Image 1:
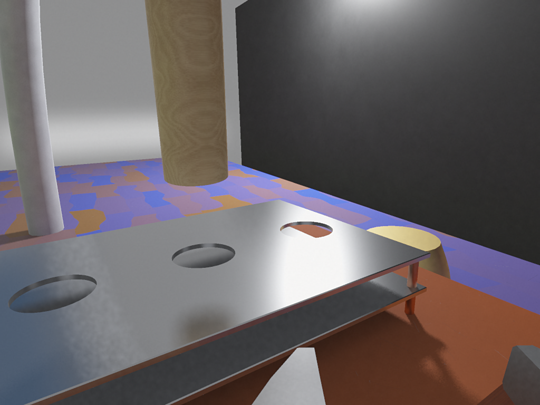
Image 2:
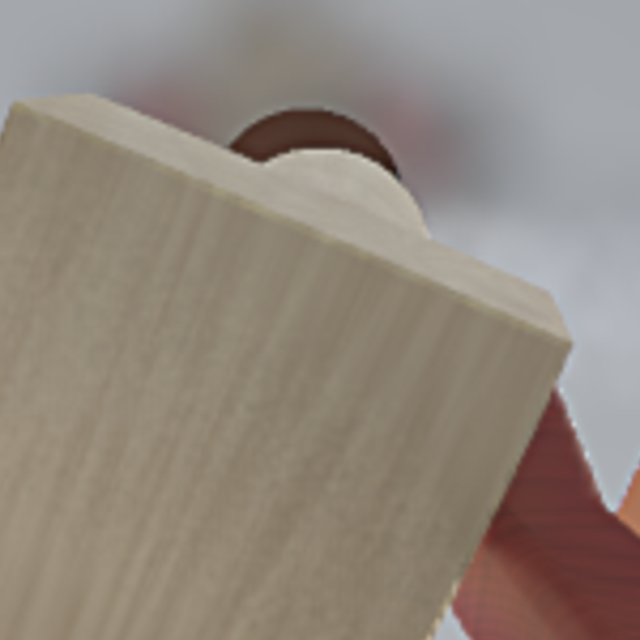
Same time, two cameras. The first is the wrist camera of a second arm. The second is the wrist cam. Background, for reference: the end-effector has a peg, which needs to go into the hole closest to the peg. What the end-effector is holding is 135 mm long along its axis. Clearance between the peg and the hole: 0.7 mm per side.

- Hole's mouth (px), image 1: [203, 254]
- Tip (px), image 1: [196, 176]
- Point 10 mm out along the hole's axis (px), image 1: [202, 237]
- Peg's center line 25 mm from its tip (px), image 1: [193, 126]
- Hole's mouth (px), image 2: [306, 205]
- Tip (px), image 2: [320, 258]
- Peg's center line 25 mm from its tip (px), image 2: [306, 280]
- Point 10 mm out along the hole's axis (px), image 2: [307, 215]
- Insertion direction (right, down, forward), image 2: [0.07, -0.29, 0.95]
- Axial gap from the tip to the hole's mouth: 42.0 mm
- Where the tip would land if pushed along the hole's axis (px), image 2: [317, 210]
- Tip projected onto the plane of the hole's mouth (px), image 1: [202, 253]

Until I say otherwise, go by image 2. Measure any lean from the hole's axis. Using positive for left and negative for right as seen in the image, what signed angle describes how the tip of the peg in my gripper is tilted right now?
-5°

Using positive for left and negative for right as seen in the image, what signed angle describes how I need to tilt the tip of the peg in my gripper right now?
5°

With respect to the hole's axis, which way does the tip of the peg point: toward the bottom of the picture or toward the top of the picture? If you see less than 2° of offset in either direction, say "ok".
Down

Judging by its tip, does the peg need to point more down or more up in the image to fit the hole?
up

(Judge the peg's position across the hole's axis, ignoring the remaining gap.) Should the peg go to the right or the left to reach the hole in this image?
The left

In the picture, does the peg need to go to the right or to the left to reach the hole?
It needs to go to the left.

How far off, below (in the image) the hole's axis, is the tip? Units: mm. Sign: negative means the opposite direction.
0.8
